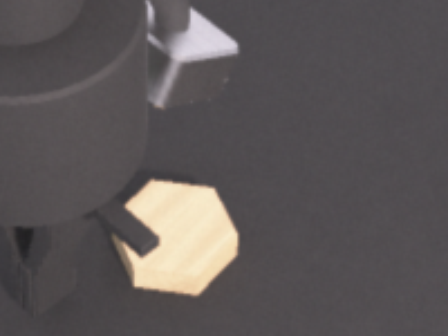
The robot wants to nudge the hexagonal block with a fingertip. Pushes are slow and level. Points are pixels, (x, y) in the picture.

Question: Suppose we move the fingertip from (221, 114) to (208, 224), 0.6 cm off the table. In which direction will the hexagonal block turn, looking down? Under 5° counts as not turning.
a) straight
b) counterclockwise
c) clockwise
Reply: c
